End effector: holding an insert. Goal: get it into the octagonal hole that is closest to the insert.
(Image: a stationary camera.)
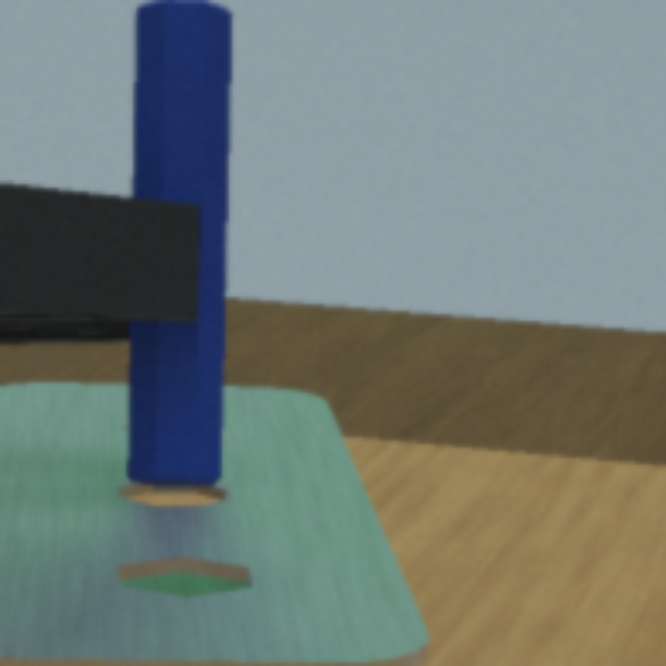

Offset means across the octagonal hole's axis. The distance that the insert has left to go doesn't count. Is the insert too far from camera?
No

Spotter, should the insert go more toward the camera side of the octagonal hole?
No

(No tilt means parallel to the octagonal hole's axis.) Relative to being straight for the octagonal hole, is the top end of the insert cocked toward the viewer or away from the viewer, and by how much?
Away from the viewer, 18°

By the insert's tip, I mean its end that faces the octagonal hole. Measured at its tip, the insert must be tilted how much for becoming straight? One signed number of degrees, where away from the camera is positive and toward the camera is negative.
+18°
